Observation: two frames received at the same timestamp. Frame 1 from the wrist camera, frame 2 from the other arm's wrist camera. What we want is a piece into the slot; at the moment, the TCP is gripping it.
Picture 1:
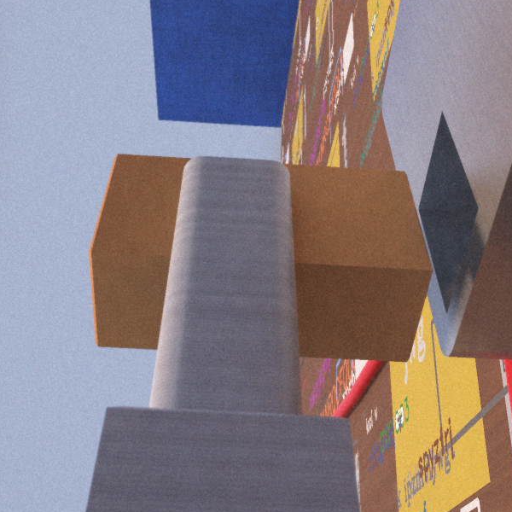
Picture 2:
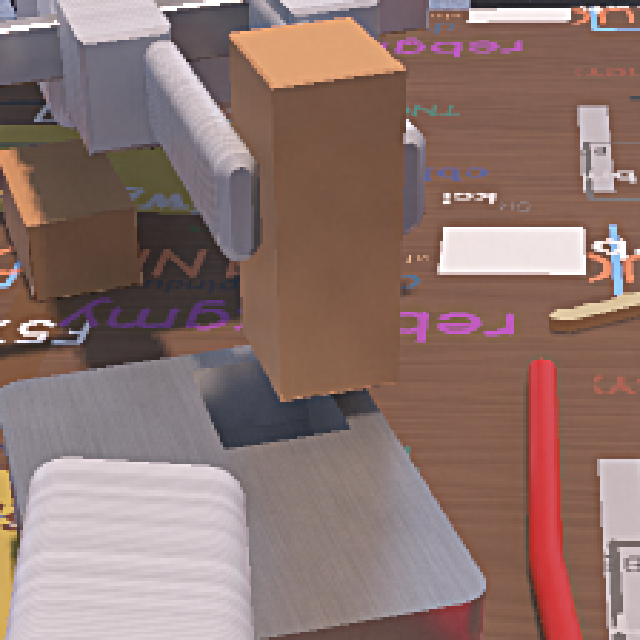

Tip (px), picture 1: [408, 263]
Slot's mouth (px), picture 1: [444, 208]
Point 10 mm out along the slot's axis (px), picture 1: [381, 204]
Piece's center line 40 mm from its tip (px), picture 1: [159, 249]
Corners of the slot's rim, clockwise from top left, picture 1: [442, 110], [478, 208], [446, 314], [418, 209]
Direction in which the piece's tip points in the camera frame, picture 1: [1.00, 0.06, 0.05]
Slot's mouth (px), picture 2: [267, 399]
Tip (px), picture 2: [317, 357]
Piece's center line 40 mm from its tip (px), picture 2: [314, 109]
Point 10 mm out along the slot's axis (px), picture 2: [265, 343]
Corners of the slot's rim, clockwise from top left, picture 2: [189, 371], [306, 353], [351, 429], [224, 449]
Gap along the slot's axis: 4.5 mm
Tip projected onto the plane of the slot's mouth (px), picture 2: [317, 382]
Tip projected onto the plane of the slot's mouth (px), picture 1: [435, 264]
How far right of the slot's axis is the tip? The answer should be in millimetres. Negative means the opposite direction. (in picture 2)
8.2
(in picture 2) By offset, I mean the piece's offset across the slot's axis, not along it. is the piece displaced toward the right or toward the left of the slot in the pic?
toward the right
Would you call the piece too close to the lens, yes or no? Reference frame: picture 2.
No
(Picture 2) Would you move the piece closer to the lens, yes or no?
Yes
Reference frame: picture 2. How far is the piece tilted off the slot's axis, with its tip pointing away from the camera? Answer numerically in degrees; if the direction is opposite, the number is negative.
0
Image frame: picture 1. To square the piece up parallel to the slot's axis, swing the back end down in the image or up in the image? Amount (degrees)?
0°
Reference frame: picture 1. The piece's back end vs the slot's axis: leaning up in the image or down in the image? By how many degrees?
0°
